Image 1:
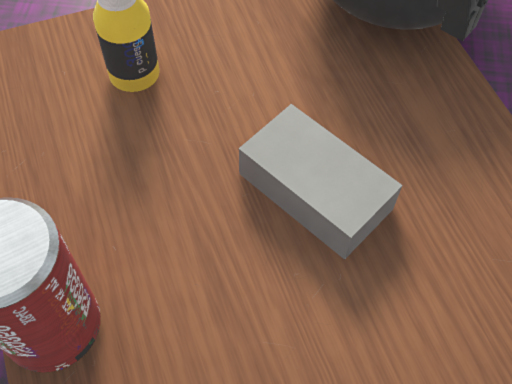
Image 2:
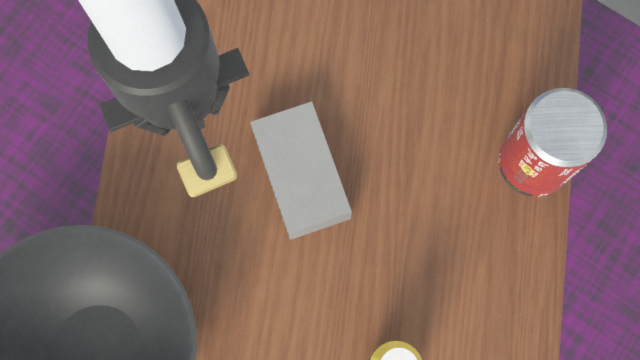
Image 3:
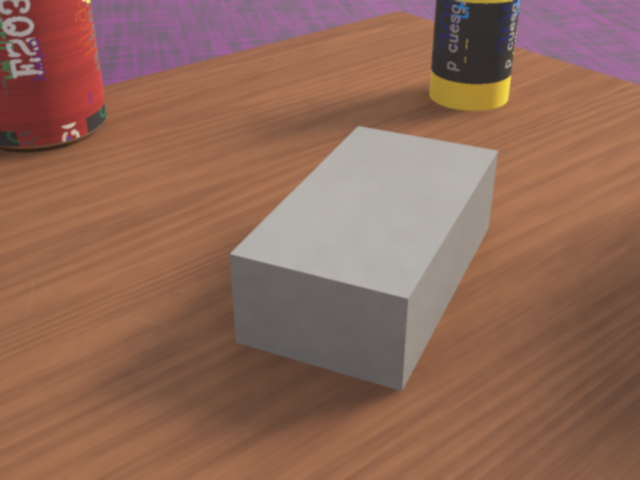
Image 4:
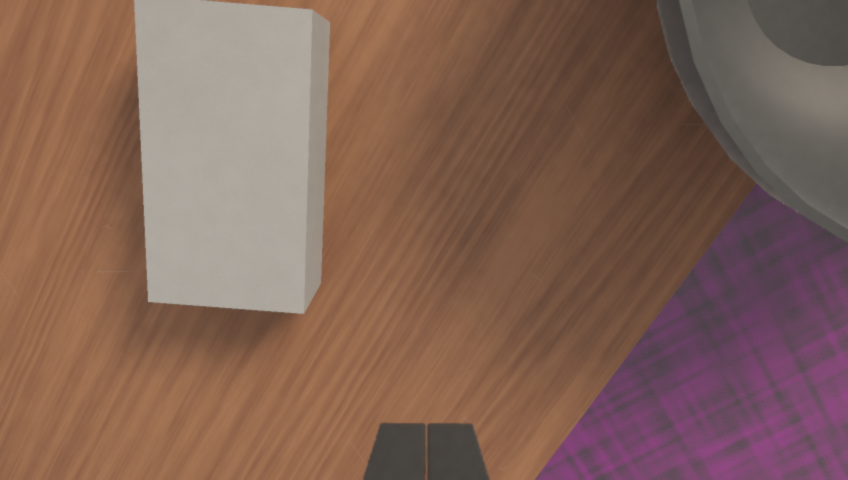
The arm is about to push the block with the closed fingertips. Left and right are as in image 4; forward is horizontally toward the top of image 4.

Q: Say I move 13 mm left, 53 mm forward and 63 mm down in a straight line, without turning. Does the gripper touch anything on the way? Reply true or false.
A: false
